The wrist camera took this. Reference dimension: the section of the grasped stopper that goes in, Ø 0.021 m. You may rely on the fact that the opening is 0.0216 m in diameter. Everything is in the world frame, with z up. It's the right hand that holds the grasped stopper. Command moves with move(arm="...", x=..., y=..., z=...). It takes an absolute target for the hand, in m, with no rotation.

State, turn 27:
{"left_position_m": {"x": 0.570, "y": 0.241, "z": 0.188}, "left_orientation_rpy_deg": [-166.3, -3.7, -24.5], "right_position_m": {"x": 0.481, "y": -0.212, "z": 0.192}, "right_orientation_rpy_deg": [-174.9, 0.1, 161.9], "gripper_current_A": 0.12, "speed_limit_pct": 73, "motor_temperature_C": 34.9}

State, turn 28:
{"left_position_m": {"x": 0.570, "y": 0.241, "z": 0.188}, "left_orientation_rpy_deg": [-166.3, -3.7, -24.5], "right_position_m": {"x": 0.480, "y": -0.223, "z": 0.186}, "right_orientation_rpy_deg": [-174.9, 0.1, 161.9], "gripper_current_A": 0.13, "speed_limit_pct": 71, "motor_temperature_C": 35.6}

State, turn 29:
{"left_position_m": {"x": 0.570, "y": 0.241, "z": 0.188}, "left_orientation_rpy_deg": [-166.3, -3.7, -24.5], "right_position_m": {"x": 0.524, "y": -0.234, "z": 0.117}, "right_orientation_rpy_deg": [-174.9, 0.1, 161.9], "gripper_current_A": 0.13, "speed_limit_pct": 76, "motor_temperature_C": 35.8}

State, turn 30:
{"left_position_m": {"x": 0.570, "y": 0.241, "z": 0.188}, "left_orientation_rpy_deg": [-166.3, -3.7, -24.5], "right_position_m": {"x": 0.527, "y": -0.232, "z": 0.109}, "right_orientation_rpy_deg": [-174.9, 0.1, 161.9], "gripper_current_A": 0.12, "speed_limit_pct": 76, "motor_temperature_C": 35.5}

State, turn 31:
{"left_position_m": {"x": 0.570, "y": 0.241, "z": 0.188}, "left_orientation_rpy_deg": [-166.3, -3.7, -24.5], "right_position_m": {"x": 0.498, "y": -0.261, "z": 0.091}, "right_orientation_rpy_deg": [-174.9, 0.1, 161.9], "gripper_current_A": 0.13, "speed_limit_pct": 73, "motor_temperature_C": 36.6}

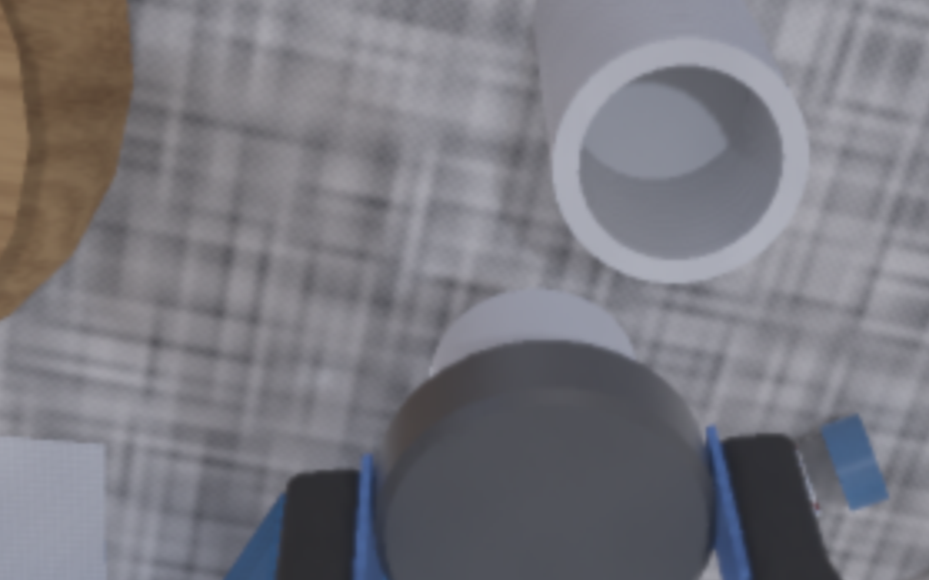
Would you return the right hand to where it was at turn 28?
move(arm="right", x=0.480, y=-0.223, z=0.186)
